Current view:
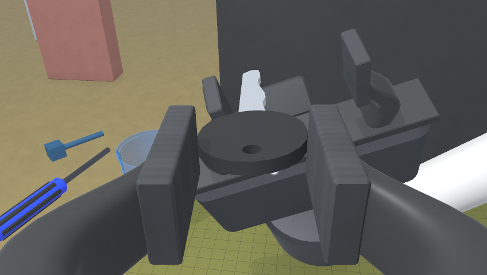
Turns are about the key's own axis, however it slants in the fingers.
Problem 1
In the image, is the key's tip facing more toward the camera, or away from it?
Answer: away
